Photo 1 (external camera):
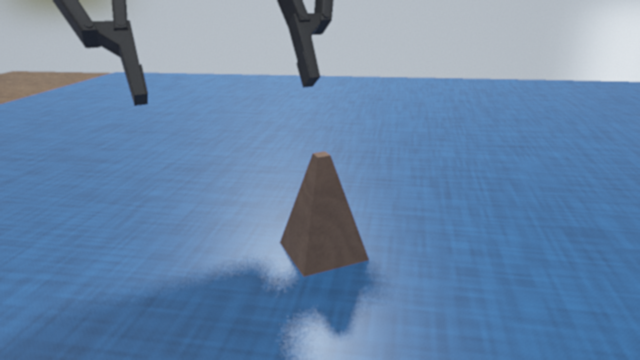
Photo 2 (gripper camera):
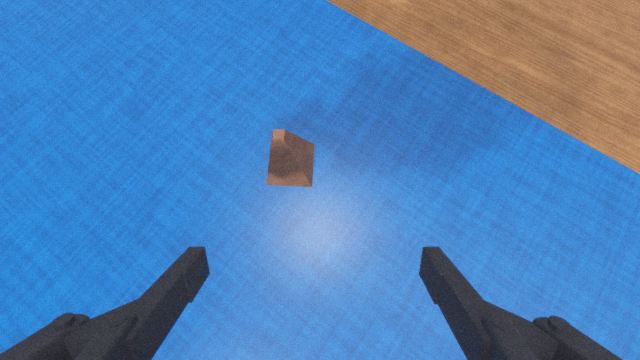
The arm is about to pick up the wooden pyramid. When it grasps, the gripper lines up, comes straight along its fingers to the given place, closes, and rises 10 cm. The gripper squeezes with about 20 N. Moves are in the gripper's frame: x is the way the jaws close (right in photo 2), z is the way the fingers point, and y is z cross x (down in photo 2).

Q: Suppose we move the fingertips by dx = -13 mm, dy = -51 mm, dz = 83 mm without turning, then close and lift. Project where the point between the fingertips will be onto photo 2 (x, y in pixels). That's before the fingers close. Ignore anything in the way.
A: (297, 118)

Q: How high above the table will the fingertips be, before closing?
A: 35 mm

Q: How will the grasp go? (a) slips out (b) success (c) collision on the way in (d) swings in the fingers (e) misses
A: a

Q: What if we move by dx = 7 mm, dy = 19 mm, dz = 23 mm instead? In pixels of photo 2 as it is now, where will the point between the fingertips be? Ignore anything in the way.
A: (329, 262)

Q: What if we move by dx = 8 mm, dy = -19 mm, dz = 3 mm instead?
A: (331, 216)

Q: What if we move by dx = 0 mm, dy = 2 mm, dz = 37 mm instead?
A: (316, 222)

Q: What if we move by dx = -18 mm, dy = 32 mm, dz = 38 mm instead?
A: (287, 264)

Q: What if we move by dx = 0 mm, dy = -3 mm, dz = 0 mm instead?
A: (313, 254)

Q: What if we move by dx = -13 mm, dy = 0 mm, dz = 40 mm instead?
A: (293, 216)
